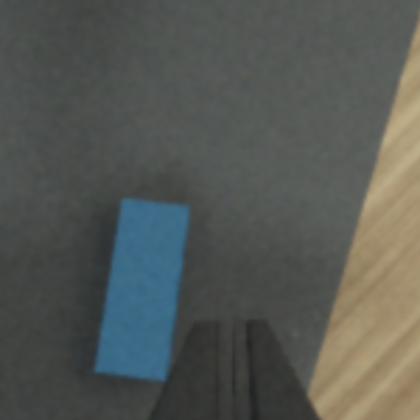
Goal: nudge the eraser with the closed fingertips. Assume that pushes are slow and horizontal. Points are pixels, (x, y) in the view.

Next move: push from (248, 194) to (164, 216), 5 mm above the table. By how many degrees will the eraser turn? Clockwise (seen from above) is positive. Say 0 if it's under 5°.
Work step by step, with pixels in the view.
In the view, it goes mostly left.
The center of mass is at (144, 287).
The push's line passes above the center of mass.
Pushing left, above the center of mass, turns it counterclockwise.
Answer: -24
